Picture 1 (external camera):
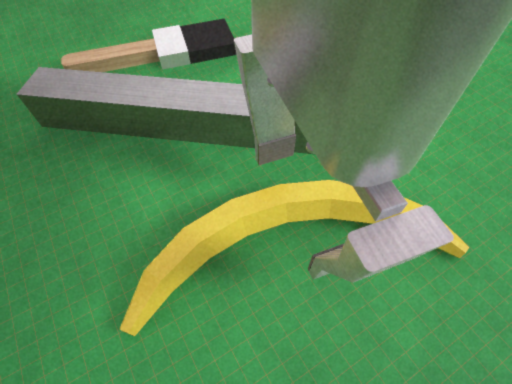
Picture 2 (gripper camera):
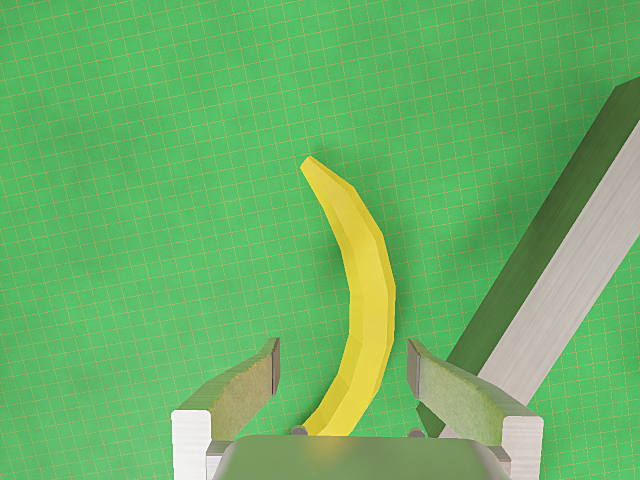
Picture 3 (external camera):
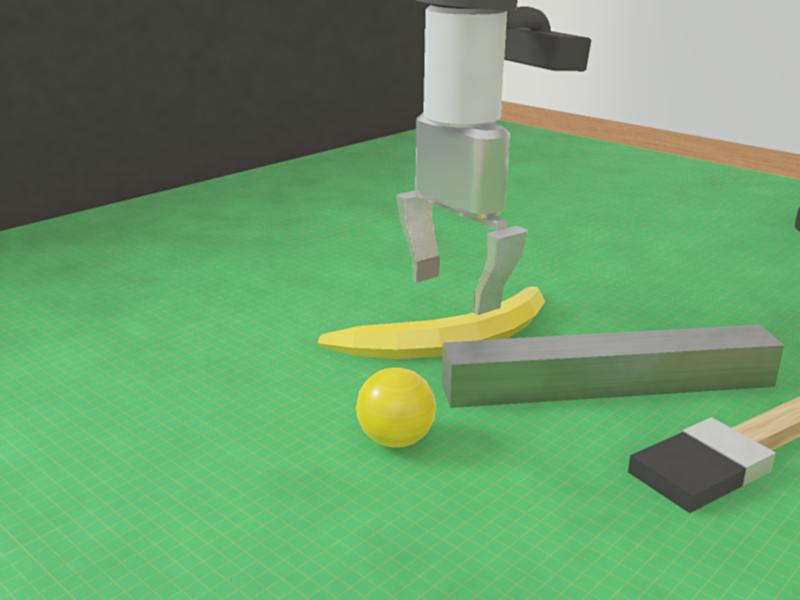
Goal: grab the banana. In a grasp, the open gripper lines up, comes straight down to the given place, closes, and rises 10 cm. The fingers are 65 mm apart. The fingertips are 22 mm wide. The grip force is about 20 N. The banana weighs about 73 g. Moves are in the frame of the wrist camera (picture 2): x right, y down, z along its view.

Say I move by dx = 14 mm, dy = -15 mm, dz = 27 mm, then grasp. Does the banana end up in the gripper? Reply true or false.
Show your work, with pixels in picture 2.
Open fingertips: [309, 315] and [418, 317]
Their height above the table: 8 mm
Way in: clear.
The fingers overlap it by 15 mm from their tips.
Width at the pads: 26 mm
Once gripped, the pads press on it head-on.
Weight: about 73 g
Center of mass: [349, 333], 13 mm horizontally from the middle of where it's gripped
The pads can hold that.
Answer: true

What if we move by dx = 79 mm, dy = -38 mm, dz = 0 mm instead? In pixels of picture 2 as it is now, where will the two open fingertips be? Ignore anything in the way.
[434, 283] and [561, 285]

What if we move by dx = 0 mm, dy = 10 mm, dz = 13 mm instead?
[283, 367] and [400, 369]

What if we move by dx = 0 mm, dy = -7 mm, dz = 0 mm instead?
[280, 343] and [406, 345]
